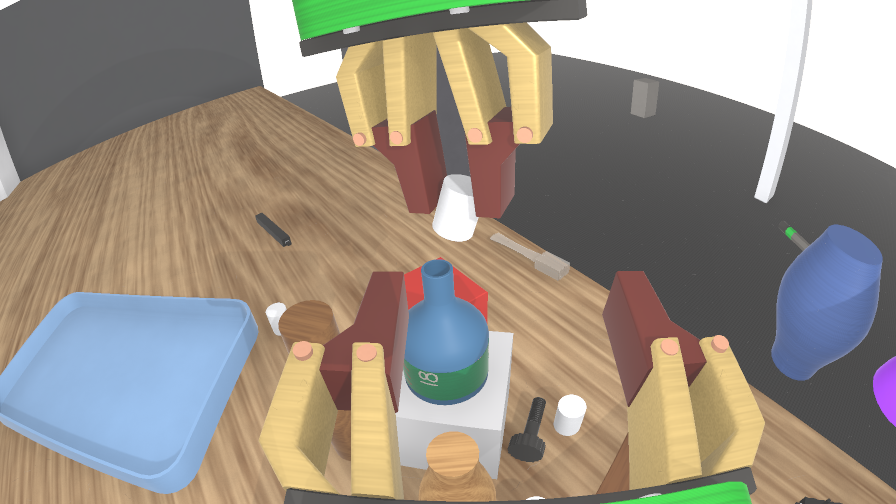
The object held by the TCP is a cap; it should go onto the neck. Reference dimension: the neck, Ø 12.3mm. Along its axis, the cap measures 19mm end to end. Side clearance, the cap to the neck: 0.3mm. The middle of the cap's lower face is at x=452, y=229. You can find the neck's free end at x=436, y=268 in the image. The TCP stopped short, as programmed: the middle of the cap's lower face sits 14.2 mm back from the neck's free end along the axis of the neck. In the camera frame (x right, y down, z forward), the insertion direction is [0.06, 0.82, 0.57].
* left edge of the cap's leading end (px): x=432, y=226
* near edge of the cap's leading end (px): x=453, y=241
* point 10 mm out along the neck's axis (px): x=434, y=246
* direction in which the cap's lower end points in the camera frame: [-0.23, 0.79, 0.57]
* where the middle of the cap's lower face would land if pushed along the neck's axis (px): x=454, y=260
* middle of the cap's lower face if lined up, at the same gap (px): x=434, y=237
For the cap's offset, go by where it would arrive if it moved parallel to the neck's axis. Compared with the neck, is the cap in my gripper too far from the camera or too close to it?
It's too far from the camera.
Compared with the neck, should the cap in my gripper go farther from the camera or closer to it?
It should go closer to the camera.
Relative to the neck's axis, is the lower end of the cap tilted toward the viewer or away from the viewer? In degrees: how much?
away, 2 degrees
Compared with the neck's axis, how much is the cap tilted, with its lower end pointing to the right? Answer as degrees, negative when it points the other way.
-17
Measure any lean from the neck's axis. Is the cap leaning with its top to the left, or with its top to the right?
Top to the right
